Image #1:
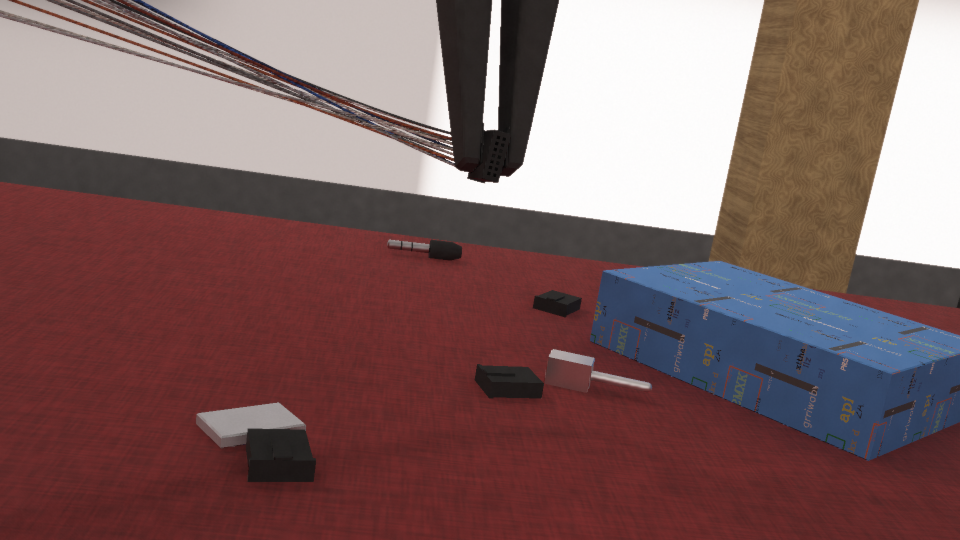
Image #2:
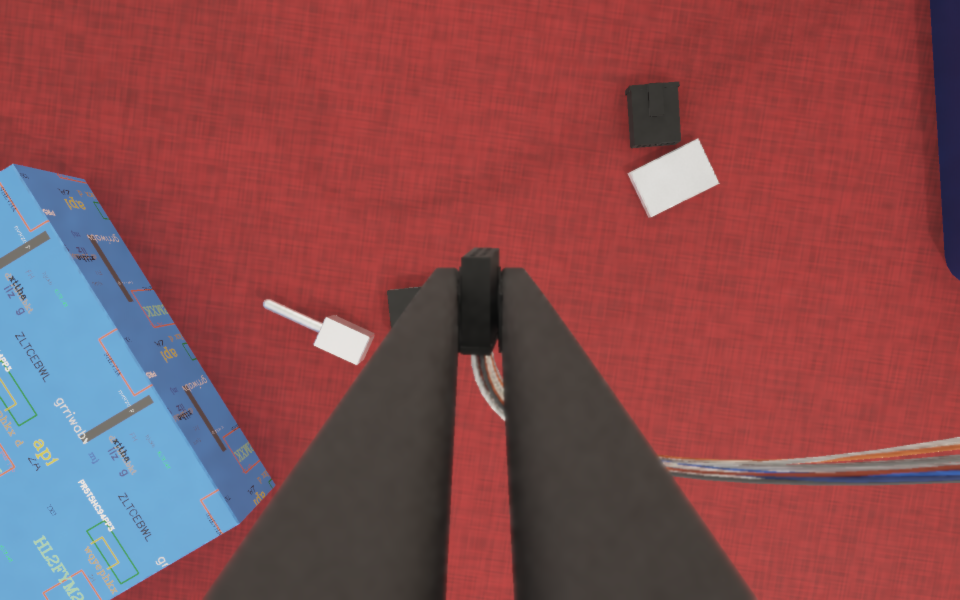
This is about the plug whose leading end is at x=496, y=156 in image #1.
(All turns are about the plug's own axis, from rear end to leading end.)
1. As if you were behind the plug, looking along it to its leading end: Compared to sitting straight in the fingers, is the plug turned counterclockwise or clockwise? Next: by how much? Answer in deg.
Counterclockwise, 8°
